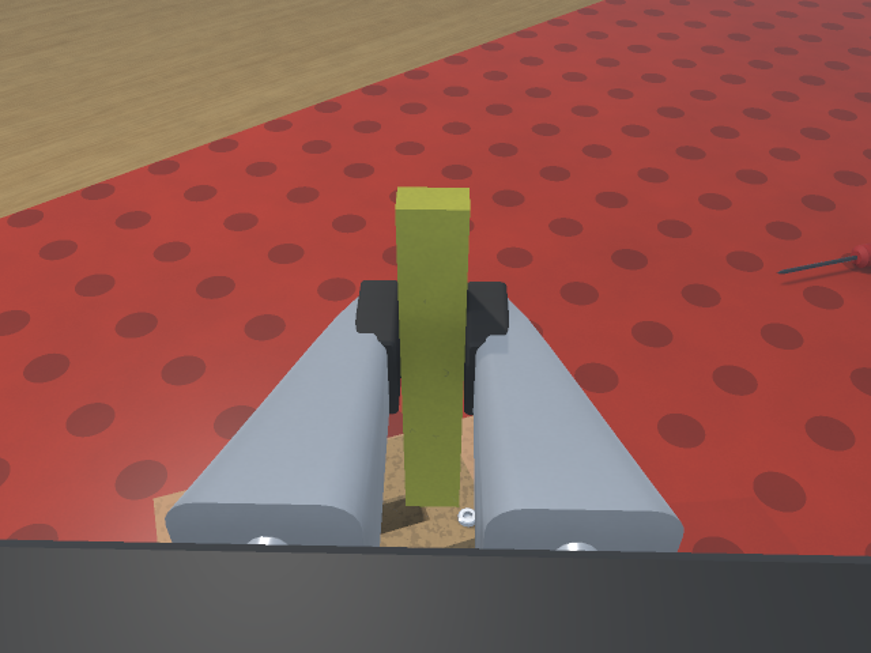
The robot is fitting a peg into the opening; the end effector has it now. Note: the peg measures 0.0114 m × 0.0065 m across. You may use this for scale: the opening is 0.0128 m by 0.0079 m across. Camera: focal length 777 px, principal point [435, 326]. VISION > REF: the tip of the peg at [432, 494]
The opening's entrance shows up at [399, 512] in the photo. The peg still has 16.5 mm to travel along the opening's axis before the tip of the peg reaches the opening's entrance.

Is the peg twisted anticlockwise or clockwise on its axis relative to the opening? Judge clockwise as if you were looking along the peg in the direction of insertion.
clockwise
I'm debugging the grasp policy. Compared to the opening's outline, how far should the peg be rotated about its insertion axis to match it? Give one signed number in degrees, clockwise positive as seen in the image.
-21°
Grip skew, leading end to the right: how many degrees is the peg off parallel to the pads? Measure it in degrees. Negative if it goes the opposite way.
0
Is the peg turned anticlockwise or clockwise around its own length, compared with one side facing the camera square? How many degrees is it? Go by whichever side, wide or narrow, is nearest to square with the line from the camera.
1° clockwise
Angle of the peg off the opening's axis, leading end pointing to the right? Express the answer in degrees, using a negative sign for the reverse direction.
0
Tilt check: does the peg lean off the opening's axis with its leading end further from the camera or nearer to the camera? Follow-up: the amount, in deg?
1° further
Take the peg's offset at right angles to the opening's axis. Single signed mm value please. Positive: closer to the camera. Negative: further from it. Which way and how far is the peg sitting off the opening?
7.6
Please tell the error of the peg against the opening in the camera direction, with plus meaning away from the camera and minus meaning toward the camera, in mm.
-7.6 mm
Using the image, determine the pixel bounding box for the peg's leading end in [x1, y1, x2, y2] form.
[405, 481, 459, 507]
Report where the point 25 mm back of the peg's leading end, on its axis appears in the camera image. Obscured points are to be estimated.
[432, 415]
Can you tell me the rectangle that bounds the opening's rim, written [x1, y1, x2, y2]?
[368, 492, 430, 533]
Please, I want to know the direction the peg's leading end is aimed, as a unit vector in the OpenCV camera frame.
[0.00, 0.76, 0.65]
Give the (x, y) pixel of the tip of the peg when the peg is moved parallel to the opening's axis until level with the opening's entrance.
[432, 539]
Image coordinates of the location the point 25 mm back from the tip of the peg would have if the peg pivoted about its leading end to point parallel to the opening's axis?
[433, 414]
